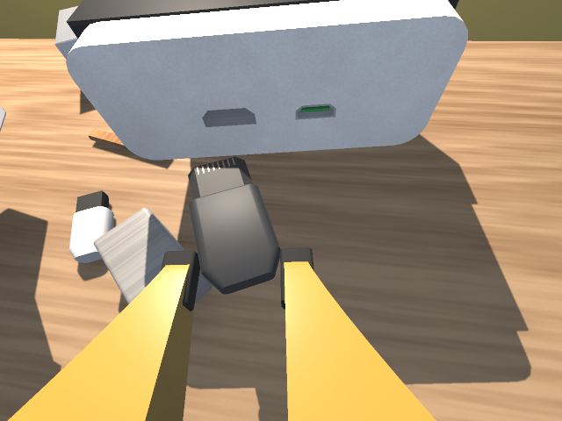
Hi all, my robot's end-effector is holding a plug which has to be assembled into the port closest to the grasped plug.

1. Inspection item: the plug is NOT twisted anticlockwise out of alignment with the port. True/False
True
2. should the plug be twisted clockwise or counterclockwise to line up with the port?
counterclockwise
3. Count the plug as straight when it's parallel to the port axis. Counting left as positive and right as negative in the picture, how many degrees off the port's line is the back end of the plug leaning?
-16°
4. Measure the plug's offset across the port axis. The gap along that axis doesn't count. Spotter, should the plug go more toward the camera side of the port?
Yes
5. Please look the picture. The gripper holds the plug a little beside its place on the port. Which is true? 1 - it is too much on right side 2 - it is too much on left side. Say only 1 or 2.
2
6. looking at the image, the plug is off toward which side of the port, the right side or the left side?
the left side
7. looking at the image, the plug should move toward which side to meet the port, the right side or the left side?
the right side
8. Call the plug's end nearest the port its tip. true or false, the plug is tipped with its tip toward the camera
false
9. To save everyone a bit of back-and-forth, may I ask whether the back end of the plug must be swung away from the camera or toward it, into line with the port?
Away
